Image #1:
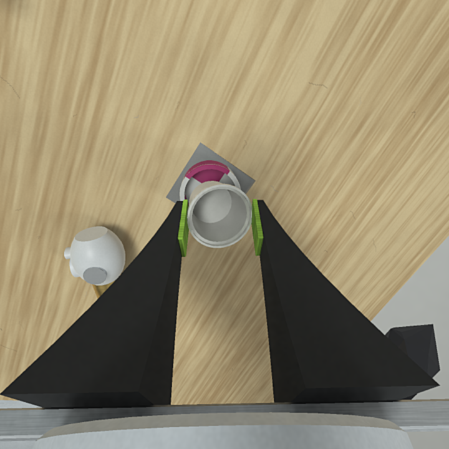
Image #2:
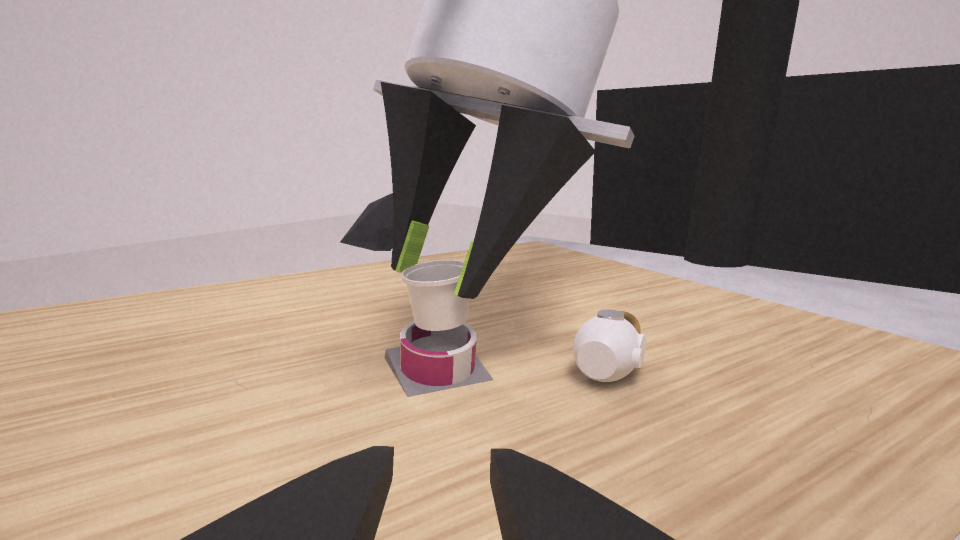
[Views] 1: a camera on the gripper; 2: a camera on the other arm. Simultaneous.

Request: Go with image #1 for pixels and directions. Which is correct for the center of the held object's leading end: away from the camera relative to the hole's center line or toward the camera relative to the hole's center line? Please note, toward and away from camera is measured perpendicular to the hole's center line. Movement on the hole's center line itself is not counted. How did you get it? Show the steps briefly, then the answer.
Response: Image #1: leading end at [211, 203], hole at [210, 195]
Image #2: leading end at [441, 319], hole at [438, 334]
Let g be the gap along the axis, d the offset away from image #1's camera, and s the offset to the right in image #1
s ≈ -0.2 mm
In image #1 it looks 4.2 mm out along the axis: 0.27 g + 0.96 d = 4.2
In image #2 it looks 7.1 mm out along the axis: 0.87 g + 0.43 d + 0.26 s = 7.1
Solving: g = 7.0 mm, d = 2.4 mm
=> Away
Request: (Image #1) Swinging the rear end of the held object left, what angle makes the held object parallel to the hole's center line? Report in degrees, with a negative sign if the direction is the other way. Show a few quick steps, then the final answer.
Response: Leading end at [211, 203]
20 mm back along its center line: [218, 214]
If it were straight, that would be at [212, 214]
The difference has a component of 6.2 px right
At about 2.0 px/mm, that's 6.2 / 2.0 = 3.1 mm
Its rear end leans asin(3.1 / 20) = 9° that way, so its leading end points left
=> 9
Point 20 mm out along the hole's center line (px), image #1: [211, 205]
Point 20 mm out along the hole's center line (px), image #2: [439, 296]
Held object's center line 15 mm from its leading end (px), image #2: [438, 290]
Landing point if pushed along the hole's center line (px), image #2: [441, 332]
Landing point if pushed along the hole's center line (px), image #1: [210, 199]
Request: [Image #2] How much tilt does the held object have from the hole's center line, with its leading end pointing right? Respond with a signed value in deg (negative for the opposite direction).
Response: 7
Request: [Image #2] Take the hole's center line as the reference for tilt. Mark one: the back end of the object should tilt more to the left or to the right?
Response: right
